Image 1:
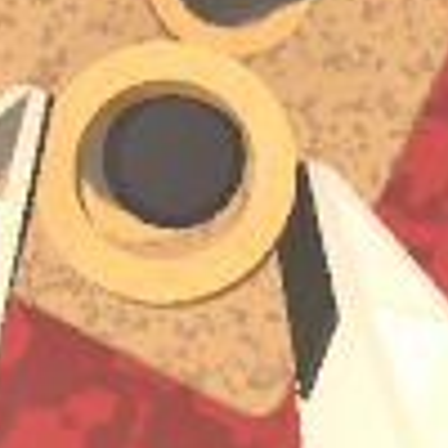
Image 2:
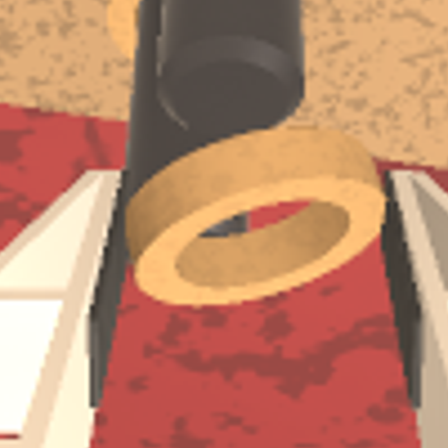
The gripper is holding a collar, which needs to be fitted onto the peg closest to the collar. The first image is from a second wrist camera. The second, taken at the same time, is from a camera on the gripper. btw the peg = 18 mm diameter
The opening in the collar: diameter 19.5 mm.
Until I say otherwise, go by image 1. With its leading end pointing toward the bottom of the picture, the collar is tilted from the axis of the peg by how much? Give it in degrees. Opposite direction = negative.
+14.4
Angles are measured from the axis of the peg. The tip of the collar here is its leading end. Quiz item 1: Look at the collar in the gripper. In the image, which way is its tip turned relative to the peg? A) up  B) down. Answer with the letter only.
B
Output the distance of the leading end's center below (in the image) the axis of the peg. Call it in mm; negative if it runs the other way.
+2.1
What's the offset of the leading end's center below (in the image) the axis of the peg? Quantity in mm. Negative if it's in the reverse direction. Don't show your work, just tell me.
+2.1
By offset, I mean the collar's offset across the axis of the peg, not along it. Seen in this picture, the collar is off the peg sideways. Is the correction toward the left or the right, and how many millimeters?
Toward the right, 2.9 mm
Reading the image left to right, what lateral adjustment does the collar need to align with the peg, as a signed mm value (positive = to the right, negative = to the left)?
+2.9 mm
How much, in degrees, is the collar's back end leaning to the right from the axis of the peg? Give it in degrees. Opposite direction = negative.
-12.2
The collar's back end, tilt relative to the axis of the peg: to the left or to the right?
Left
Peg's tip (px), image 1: [176, 156]
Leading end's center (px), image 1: [169, 179]
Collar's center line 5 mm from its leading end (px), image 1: [165, 169]
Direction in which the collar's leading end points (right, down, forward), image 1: [0.10, 0.35, 0.93]
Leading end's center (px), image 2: [248, 194]
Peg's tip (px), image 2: [230, 100]
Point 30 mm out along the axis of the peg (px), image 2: [225, 316]
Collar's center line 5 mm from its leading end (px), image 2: [260, 234]
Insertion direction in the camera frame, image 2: [0.00, -0.71, 0.71]
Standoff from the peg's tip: 16.2 mm
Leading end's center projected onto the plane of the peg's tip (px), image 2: [249, 85]
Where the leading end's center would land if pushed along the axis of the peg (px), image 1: [153, 174]
